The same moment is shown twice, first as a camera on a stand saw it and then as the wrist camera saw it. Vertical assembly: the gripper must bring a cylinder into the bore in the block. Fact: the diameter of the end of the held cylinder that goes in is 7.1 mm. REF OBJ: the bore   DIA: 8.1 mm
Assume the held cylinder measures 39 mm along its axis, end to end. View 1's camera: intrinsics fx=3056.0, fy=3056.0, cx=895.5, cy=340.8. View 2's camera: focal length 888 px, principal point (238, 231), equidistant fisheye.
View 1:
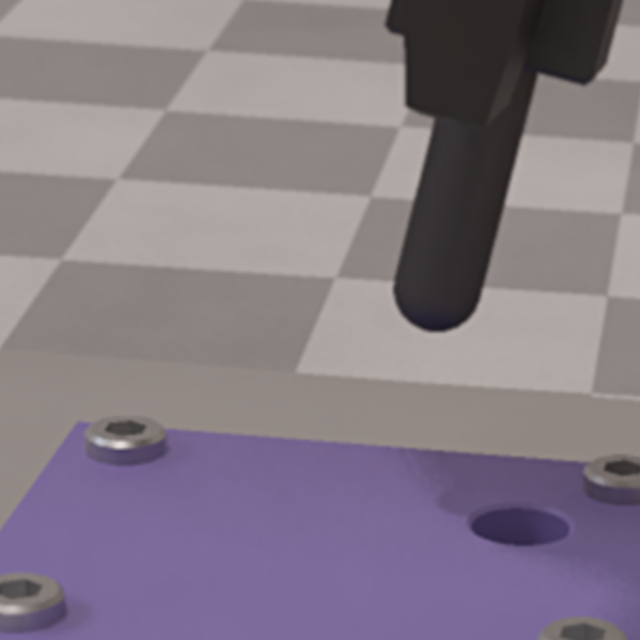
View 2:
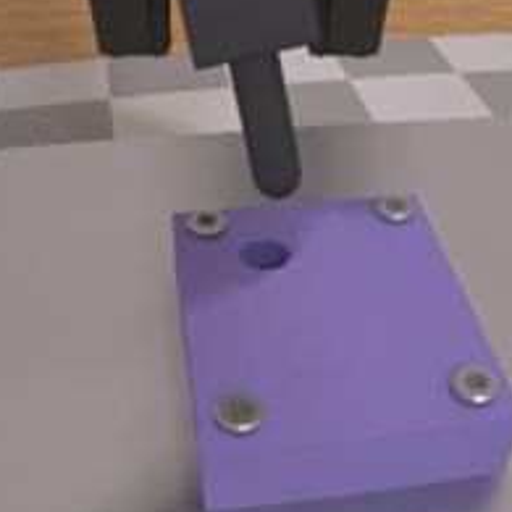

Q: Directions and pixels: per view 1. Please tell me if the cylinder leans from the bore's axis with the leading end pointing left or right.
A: left
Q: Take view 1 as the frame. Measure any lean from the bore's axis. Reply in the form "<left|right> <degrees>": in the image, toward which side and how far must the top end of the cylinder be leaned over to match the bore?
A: left 12.0
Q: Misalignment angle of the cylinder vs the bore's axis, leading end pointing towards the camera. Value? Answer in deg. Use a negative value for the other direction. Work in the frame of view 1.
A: 8.9
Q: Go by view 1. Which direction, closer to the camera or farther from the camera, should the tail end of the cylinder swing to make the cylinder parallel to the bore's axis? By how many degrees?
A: closer, 8.9°
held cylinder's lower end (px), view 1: (426, 330)
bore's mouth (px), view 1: (520, 523)
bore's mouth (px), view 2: (265, 253)
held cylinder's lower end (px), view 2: (281, 196)
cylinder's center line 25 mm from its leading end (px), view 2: (247, 28)
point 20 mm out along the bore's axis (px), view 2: (267, 146)
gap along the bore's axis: 16.5 mm
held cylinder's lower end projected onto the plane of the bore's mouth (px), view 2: (278, 284)
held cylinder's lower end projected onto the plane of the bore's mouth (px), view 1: (420, 519)
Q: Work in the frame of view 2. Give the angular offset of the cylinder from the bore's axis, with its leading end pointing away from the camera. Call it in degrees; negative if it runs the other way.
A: -9.0
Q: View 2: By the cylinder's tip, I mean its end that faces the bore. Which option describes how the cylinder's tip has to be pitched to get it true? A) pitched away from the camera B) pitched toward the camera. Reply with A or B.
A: A
